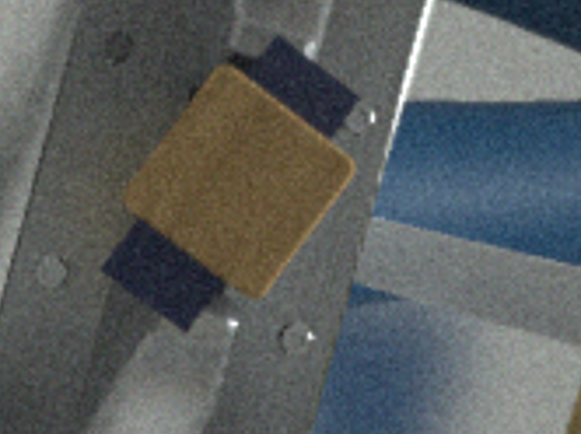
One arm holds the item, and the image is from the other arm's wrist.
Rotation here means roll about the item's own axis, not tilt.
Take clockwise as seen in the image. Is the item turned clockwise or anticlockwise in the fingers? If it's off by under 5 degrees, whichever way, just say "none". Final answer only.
Clockwise
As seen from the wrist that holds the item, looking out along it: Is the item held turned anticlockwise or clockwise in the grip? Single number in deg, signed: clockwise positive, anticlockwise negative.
-21
